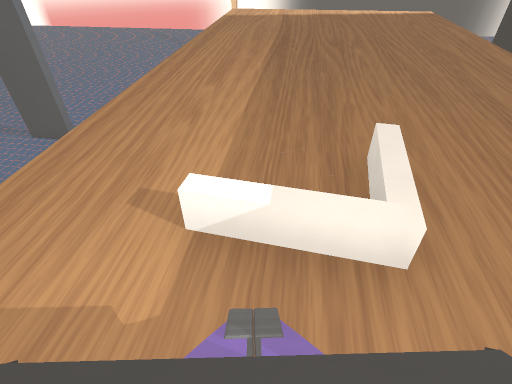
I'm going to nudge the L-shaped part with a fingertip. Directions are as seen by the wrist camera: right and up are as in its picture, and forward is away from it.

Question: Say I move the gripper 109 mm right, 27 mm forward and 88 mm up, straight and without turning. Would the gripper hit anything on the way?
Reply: No.
